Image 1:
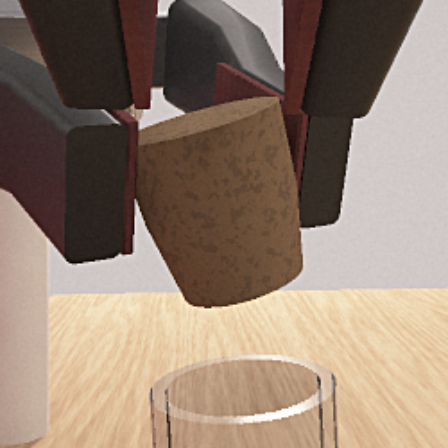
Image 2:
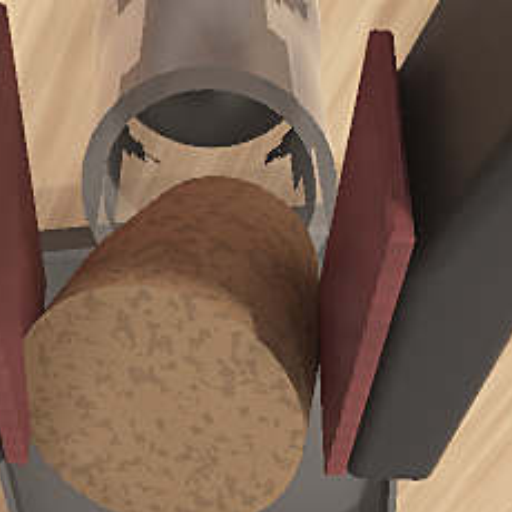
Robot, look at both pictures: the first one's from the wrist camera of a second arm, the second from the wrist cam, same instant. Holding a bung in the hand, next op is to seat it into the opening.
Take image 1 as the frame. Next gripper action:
Tilt the bung's tail end 13 deg right and 6 deg away from the camera, pivoting on its leading end. Shift the bung 1 mm left and 2 mm towards the camera. Then push it straight in.
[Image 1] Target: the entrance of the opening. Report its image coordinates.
(243, 385)
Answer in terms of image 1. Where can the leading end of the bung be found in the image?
(244, 280)
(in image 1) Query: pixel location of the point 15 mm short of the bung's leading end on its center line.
(219, 194)
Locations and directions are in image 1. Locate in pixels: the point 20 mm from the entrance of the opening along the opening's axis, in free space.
(236, 266)
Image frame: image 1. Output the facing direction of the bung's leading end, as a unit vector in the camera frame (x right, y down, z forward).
[0.26, 0.95, 0.20]
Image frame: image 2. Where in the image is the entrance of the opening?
(210, 196)
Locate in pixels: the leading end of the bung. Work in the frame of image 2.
(226, 265)
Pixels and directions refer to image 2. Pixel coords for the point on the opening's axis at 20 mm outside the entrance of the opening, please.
(210, 287)
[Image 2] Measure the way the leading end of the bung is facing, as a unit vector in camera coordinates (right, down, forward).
[0.20, -0.68, 0.71]
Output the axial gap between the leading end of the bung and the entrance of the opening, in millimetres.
17
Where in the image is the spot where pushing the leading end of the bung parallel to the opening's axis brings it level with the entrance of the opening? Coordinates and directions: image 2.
(224, 189)
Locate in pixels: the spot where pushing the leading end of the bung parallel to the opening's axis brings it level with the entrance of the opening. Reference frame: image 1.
(249, 381)
